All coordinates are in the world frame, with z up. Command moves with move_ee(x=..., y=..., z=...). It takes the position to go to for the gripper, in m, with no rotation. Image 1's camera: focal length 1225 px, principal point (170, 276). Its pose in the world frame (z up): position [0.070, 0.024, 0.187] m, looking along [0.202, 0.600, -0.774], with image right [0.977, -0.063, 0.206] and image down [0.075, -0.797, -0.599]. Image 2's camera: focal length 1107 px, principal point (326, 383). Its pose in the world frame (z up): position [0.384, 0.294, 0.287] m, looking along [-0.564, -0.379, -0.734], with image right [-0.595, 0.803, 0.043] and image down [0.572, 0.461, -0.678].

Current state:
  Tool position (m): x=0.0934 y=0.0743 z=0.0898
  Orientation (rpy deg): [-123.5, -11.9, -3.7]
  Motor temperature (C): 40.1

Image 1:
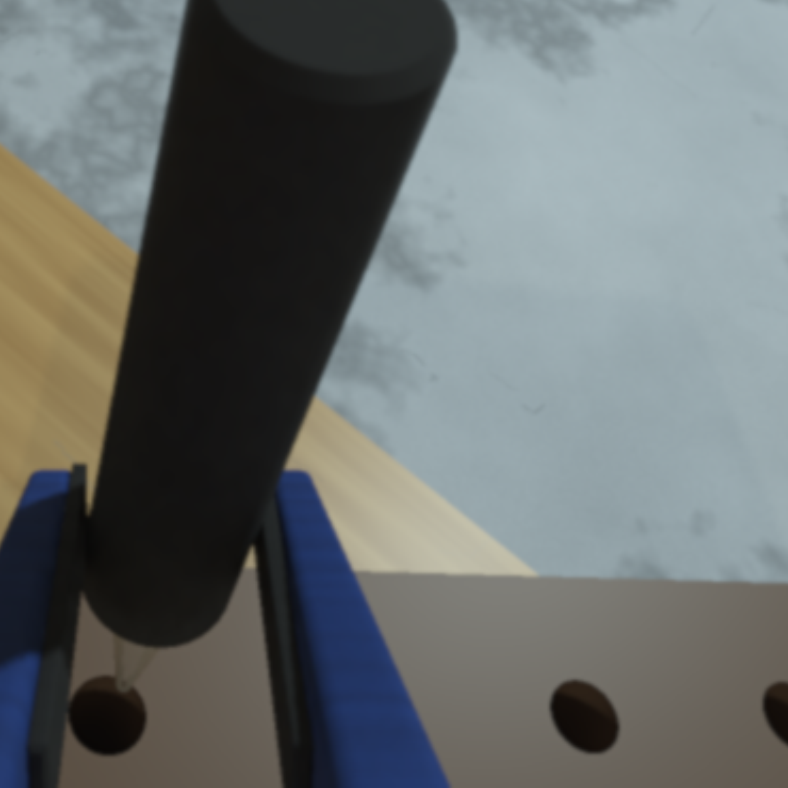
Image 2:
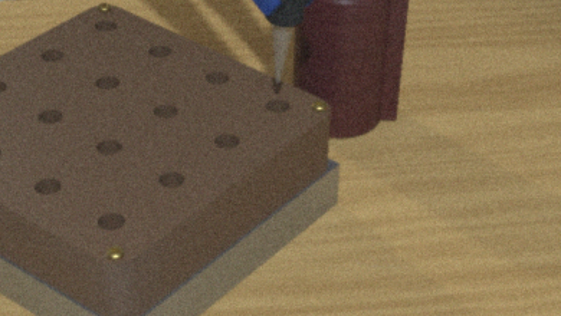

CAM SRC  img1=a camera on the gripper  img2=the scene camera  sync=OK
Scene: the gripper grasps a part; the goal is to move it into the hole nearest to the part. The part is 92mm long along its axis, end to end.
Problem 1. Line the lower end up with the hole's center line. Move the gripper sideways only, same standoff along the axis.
move_ee(x=0.0934, y=0.0744, z=0.0898)
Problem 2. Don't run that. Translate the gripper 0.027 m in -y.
move_ee(x=0.0934, y=0.0473, z=0.0898)
